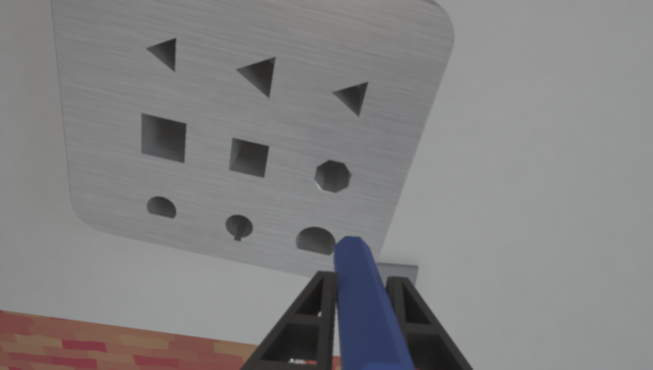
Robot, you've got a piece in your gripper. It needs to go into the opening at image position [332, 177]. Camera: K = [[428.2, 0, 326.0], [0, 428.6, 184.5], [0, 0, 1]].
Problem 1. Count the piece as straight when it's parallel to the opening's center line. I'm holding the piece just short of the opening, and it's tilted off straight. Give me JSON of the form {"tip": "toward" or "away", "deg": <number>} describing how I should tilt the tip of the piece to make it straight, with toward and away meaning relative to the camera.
{"tip": "toward", "deg": 21}
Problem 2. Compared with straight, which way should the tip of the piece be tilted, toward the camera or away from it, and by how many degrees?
Toward the camera, 21°
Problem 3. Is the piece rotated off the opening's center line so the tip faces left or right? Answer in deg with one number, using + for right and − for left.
-3
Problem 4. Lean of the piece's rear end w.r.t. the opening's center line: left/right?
Right
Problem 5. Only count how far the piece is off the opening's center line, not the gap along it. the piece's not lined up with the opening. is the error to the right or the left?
to the right
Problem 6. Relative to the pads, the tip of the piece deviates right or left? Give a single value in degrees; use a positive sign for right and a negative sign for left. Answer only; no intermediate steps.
-3
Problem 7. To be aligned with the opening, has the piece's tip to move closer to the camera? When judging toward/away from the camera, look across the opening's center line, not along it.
Yes
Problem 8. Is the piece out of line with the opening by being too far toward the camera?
No
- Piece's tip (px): [351, 253]
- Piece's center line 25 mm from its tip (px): [358, 287]
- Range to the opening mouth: 14.1 cm
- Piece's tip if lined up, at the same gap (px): [326, 225]
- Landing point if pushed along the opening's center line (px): [353, 201]
